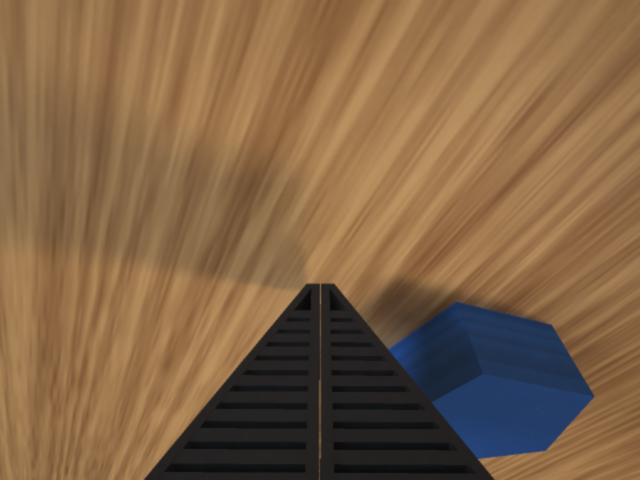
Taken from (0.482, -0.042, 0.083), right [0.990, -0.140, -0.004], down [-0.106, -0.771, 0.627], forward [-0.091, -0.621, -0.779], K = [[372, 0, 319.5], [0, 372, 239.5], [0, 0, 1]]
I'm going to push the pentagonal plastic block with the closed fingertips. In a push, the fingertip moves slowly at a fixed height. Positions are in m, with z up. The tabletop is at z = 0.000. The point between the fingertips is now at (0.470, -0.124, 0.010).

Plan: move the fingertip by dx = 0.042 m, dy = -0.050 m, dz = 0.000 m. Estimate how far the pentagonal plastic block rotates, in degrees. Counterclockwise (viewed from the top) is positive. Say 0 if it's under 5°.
22

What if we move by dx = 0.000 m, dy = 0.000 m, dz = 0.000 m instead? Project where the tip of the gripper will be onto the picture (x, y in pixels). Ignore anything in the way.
(320, 304)
